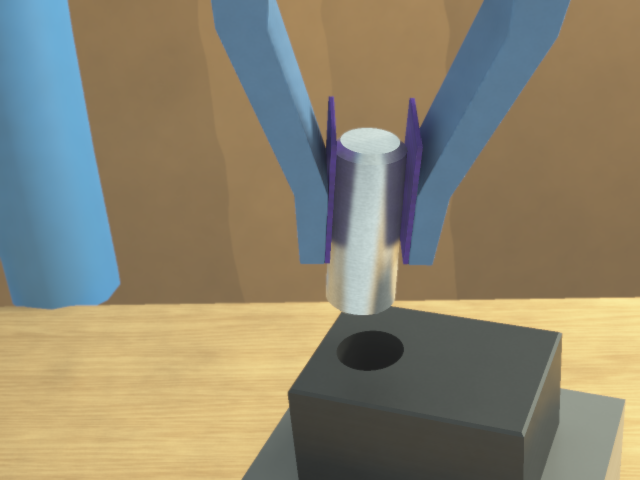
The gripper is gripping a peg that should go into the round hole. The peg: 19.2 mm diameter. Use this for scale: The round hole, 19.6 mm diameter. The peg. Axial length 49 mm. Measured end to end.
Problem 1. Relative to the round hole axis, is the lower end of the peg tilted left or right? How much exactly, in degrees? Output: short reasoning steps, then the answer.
Lower end at (359, 300)
30 mm back along its center line: (365, 207)
If it were straight, that would be at (352, 206)
The difference has a component of 13.5 px right
At about 3.78 px/mm, that's 13.5 / 3.78 = 3.6 mm
Its top leans asin(3.6 / 30) = 7° that way, so its lower end points left
Final answer: 7 degrees left
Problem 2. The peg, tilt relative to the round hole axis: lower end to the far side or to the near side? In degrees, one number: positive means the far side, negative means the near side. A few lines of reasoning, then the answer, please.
Lower end at (359, 300)
30 mm back along its center line: (365, 207)
If it were straight, that would be at (352, 206)
The difference has a component of 1.1 px to the near side
At about 1.81 px/mm, that's 1.1 / 1.81 = 0.6 mm
Its top leans asin(0.6 / 30) = 1° that way, so its lower end points to the far side
Final answer: 1
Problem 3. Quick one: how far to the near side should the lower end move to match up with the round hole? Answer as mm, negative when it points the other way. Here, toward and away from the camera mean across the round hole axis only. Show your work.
Lower end at (359, 300), round hole at (370, 350)
Gap along the axis ≈ 18.5 mm
Pushed straight in, it lands at (364, 354)
Its miss has a component of 3.8 px to the near side
Scale that way ≈ 2.06 px/mm
Offset = 3.8 / 2.06 = 1.8 mm
Final answer: -1.8
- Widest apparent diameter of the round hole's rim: 68 px
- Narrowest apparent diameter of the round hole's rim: 40 px
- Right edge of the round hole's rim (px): (403, 347)
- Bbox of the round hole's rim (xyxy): [336, 330, 403, 370]
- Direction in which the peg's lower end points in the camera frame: [-0.04, 0.85, 0.53]
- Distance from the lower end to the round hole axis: 2.6 mm
